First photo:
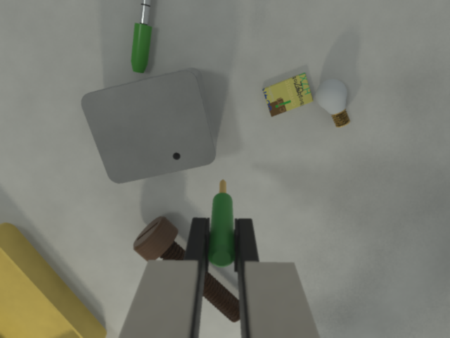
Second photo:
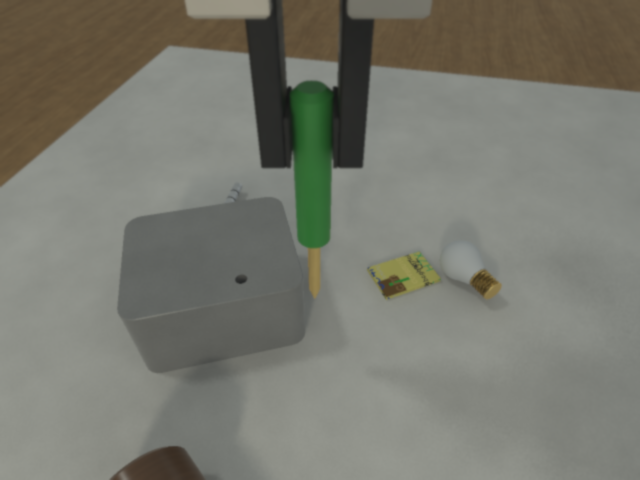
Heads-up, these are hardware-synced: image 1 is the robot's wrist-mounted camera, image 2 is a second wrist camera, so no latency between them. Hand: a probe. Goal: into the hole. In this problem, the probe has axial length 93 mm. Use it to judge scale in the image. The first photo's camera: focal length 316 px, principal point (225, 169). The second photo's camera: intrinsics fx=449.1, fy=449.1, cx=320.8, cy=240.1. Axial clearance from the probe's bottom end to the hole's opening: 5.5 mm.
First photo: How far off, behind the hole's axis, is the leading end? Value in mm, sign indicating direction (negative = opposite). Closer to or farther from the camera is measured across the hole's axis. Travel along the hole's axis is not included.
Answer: 7.5

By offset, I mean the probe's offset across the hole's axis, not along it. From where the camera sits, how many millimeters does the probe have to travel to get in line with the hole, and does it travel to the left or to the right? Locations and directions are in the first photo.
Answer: 35.8 mm, to the left

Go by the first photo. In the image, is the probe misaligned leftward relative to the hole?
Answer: No

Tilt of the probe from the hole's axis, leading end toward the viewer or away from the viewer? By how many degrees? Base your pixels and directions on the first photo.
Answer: 0°
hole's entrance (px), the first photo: (176, 156)
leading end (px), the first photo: (223, 179)
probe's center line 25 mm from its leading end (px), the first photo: (222, 194)
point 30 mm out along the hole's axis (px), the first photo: (169, 170)
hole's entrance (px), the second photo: (241, 279)
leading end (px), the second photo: (314, 298)
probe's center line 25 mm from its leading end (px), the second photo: (314, 257)
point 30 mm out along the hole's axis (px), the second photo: (231, 230)
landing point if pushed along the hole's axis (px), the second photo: (314, 306)
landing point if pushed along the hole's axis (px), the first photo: (223, 176)
